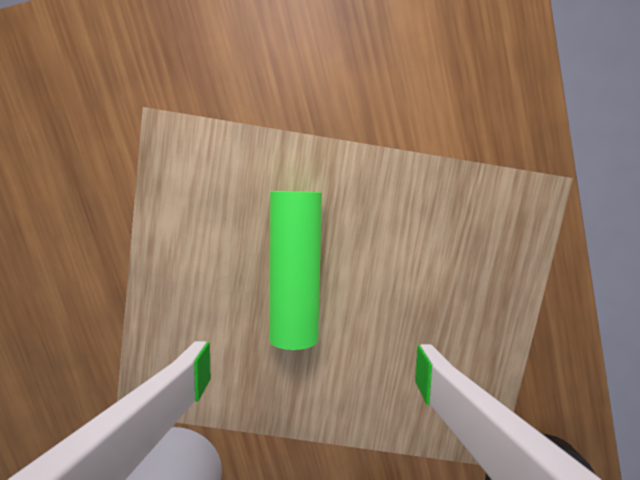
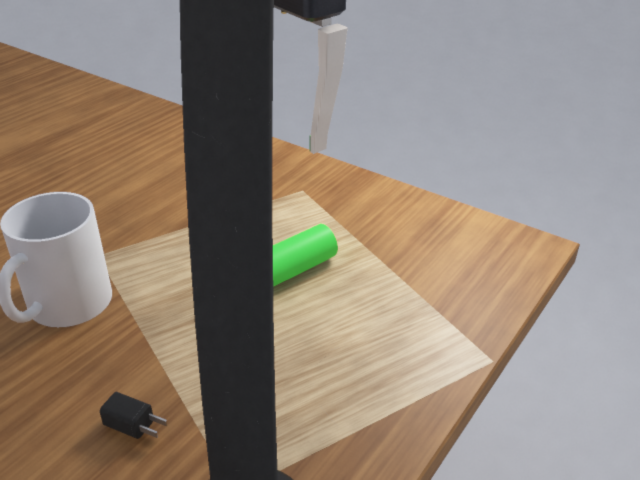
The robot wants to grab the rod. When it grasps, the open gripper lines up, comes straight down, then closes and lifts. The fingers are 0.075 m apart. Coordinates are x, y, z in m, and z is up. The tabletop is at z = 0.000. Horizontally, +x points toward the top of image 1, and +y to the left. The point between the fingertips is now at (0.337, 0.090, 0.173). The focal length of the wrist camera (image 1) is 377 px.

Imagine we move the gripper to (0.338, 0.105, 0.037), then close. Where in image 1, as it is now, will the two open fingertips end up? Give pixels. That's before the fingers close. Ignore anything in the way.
(242, 272) and (346, 274)

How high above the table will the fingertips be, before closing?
0.037 m

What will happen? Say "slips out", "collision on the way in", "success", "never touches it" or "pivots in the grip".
slips out

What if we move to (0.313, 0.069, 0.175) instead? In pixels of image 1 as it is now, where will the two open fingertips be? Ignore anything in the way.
(268, 423) and (469, 425)

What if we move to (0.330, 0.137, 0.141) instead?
(125, 343) and (291, 345)

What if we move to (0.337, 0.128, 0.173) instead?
(104, 360) and (310, 363)

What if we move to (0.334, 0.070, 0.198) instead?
(253, 408) and (502, 411)
